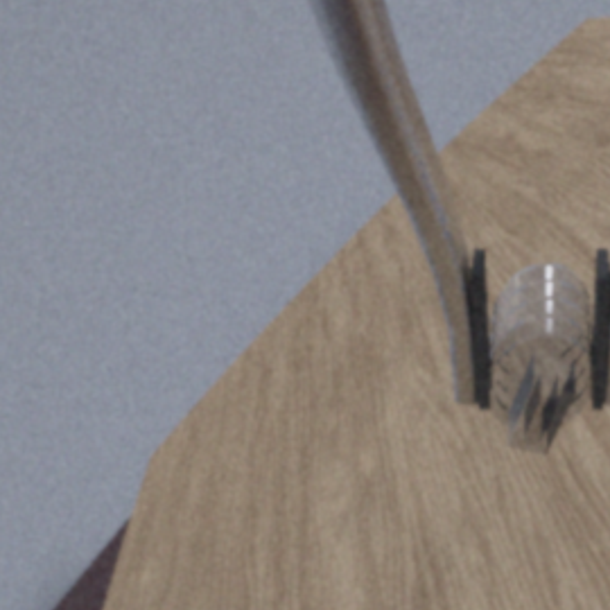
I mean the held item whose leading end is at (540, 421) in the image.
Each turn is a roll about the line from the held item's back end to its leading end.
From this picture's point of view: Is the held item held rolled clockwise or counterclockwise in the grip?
clockwise

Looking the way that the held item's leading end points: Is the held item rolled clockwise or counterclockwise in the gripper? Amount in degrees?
18° counterclockwise

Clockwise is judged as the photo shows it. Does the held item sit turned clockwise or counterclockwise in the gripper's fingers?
clockwise

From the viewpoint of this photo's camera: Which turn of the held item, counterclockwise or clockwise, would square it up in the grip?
counterclockwise
